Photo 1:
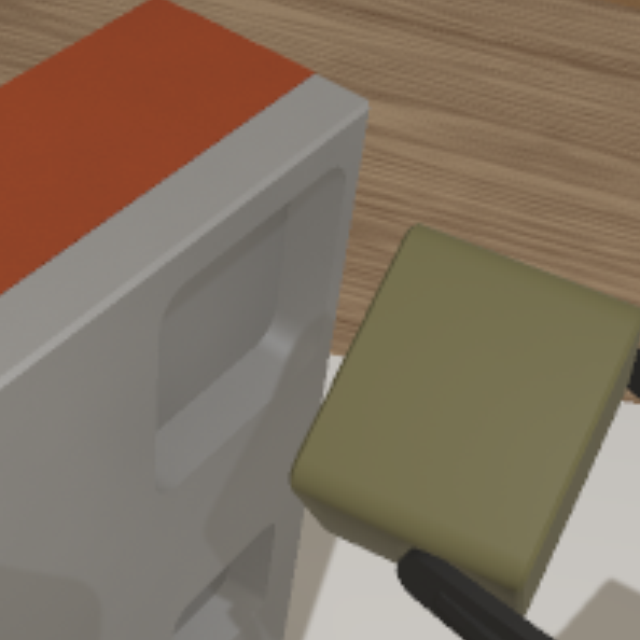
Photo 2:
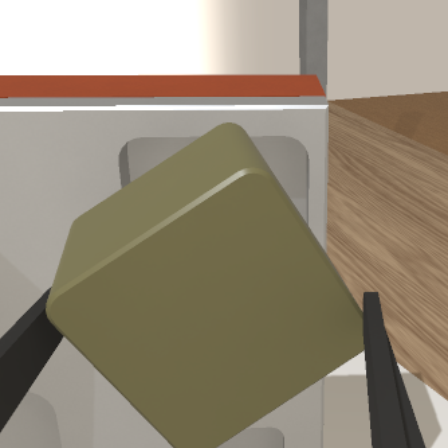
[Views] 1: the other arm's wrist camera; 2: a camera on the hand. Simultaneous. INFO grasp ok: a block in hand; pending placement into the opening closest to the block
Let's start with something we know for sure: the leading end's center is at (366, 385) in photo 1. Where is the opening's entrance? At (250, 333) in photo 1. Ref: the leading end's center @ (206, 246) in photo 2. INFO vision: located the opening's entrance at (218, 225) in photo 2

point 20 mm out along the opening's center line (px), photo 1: (340, 387)
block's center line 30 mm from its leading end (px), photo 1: (532, 456)
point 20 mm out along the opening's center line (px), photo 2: (212, 255)
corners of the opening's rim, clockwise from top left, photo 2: (115, 137), (309, 135), (308, 302), (134, 307)
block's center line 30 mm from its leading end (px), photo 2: (218, 305)
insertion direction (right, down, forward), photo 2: [-0.08, -0.37, 0.92]
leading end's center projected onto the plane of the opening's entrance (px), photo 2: (214, 209)
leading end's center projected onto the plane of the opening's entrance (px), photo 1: (249, 316)
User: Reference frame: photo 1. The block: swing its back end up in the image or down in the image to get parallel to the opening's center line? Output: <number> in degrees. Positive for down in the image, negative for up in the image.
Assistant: 8
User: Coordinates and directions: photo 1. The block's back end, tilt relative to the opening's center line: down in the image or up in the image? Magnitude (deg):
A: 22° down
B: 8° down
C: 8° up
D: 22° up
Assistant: C
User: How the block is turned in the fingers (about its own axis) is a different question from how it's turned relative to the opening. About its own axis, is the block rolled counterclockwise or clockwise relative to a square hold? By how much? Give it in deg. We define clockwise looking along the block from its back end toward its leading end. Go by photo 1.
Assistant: counterclockwise, 31°
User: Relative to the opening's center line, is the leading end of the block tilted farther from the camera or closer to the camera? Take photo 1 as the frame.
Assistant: closer
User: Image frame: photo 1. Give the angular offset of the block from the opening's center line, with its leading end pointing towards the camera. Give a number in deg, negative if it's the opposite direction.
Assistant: 6
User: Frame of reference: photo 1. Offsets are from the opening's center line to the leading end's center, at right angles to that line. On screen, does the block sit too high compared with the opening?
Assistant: Yes
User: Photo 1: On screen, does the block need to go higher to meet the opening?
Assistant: No
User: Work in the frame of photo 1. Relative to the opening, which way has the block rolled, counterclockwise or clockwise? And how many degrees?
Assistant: counterclockwise, 31°
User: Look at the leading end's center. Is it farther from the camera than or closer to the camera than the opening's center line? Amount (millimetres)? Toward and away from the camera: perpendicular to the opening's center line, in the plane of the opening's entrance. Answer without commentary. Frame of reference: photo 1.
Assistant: closer, 4 mm
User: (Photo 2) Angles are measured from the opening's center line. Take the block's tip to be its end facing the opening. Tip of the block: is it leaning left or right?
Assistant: Left.
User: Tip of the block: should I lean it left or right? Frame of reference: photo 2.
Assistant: Right.
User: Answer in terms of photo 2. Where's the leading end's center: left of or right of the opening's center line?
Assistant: left
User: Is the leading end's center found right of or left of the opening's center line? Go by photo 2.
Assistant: left
